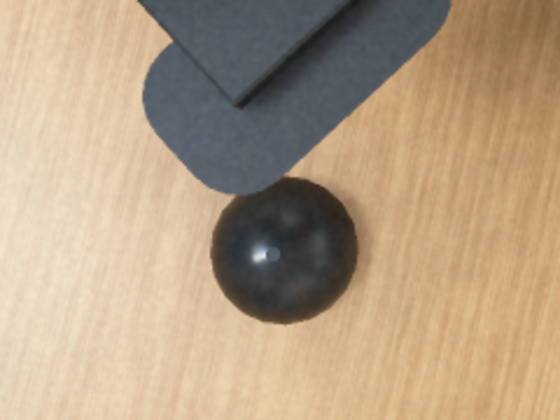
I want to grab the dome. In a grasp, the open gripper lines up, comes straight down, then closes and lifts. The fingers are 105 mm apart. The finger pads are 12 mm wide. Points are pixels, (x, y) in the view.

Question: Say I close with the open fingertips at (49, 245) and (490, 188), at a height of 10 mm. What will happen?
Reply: It slips out of the fingers as they lift.
